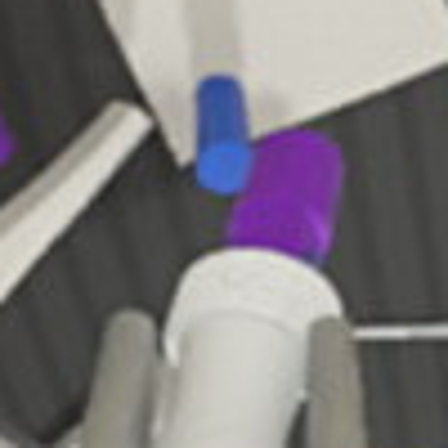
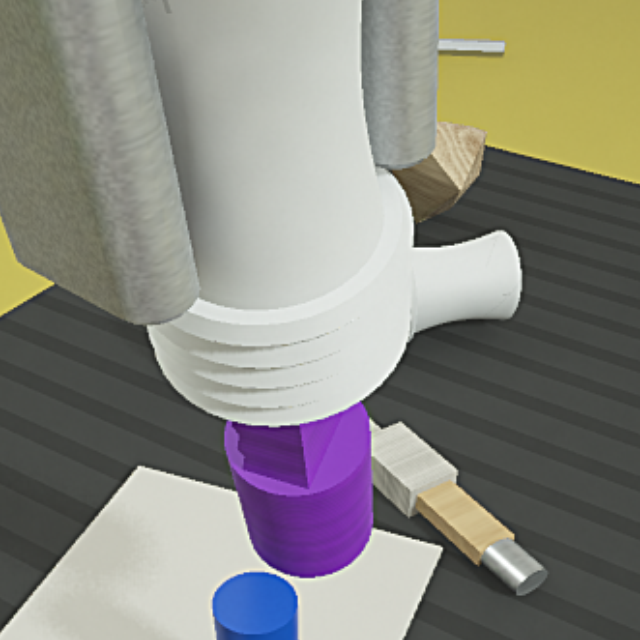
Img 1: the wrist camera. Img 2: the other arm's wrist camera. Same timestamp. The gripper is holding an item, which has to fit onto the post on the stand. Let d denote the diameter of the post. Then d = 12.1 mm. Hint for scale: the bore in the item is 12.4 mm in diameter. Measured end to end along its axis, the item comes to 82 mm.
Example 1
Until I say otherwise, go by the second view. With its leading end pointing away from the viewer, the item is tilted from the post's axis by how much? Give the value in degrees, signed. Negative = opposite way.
17
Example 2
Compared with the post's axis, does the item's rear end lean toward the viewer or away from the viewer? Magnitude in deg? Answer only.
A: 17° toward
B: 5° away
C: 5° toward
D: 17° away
A
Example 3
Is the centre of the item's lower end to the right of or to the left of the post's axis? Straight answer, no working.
Right
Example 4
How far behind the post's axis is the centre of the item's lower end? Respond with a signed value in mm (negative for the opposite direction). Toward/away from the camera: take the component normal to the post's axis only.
11.4
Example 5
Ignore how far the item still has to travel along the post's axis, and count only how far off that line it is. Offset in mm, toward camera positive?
-11.4 mm
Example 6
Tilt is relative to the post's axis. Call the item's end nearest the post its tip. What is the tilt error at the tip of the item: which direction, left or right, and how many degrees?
Right, 5°
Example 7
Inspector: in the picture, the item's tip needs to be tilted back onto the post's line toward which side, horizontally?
Left
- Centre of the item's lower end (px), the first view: (297, 163)
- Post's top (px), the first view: (226, 167)
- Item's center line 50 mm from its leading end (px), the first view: (248, 346)
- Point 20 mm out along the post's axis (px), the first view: (231, 219)
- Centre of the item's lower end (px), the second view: (310, 523)
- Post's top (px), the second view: (255, 601)
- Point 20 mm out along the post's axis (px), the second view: (246, 490)
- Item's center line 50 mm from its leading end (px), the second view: (270, 248)
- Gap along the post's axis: 3.9 mm
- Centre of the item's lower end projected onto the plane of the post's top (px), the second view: (310, 543)
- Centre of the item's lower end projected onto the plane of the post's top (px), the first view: (295, 154)
